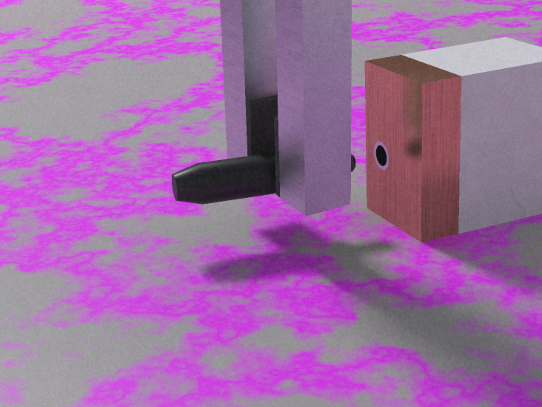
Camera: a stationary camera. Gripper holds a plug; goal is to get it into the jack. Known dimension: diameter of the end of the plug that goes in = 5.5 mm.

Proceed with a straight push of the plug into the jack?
Not yet. Tilt the plug's tail end 3 deg toward the bottom of the picture and 7 deg toward the viewer, pivoting on its tip. Then push it straight in.
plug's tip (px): (353, 161)
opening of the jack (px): (381, 155)
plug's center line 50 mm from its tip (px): (180, 186)
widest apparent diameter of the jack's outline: 21 px
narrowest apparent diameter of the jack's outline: 10 px
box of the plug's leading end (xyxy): [351, 155, 355, 168]
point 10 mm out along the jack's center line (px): (350, 162)
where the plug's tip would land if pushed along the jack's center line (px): (381, 155)
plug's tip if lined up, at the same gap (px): (352, 161)
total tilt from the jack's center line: 8 deg
